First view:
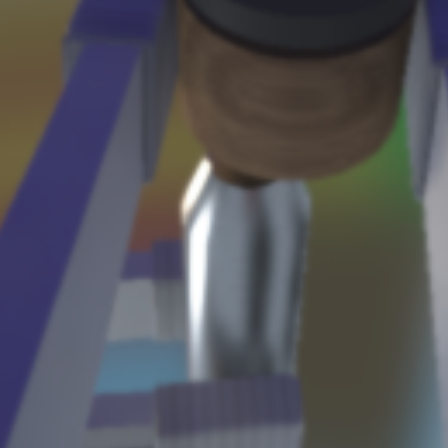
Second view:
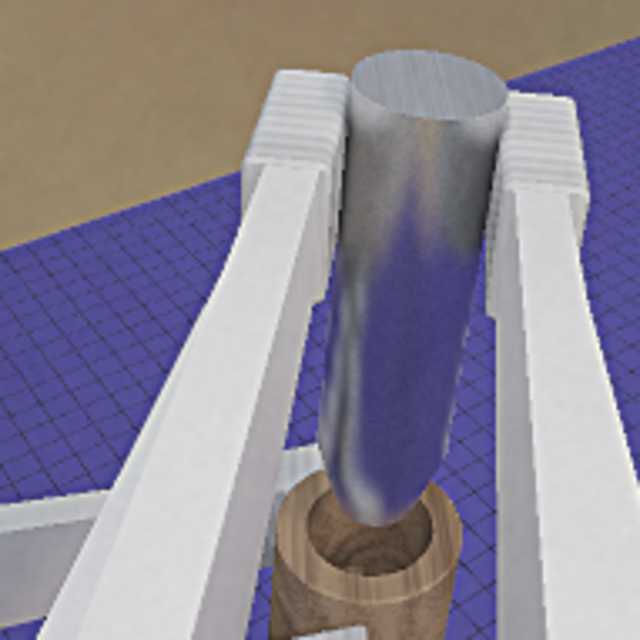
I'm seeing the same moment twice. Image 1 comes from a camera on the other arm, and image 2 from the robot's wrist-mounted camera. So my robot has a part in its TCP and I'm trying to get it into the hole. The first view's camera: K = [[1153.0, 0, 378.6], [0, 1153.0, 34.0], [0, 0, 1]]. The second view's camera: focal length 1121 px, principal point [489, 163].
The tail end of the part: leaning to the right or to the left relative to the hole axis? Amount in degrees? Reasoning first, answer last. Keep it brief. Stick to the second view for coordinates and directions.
Tip at [375, 495]
50 mm back along its center line: [420, 160]
If it were straight, that would be at [418, 159]
The difference has a component of 2.3 px to the right
At about 9.36 px/mm, that's 2.3 / 9.36 = 0.2 mm
Its tail end leans asin(0.2 / 50) = 0° that way
Answer: 0 degrees
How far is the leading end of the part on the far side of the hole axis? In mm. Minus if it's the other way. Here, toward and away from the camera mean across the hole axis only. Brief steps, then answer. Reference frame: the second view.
The second view: tip at [375, 495], hole at [370, 525]
The first view: tip at [248, 155], hole at [291, 96]
Let g be the gap along the axis, d the offset away from the second view's camera, and s the offset to the right in the second view
s ≈ 0.1 mm
In the second view it looks 3.7 mm out along the axis: 0.68 g + 0.74 d = 3.7
In the first view it looks -4.6 mm across the axis (right is positive): 0.99 d - 0.16 s = -4.6
Solving: g = 10.5 mm, d = -4.6 mm
Answer: -4.6
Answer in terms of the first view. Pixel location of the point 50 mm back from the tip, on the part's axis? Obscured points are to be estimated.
[241, 362]
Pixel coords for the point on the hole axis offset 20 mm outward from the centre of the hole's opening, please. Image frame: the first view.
[283, 201]
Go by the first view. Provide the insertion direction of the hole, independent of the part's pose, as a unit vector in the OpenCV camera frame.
[0.10, -0.71, -0.70]
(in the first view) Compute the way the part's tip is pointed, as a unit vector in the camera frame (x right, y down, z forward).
[0.10, -0.71, -0.70]
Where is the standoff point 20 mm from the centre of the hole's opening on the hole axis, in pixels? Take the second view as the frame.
[384, 414]
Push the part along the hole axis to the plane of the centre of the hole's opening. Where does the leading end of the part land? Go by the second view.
[367, 552]
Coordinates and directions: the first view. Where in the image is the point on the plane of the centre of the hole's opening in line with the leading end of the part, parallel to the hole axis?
[251, 98]
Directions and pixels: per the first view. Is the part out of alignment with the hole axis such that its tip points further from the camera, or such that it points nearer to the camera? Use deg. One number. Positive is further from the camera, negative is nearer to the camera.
0
